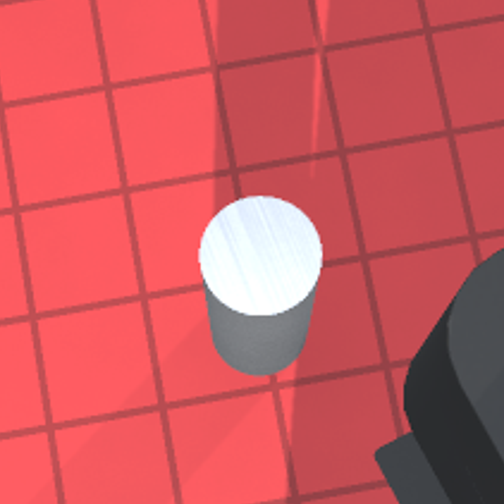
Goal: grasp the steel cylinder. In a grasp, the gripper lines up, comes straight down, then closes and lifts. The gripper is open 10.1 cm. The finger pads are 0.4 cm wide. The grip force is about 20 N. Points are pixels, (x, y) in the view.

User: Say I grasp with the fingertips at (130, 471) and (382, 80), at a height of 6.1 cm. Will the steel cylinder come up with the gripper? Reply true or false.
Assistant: true
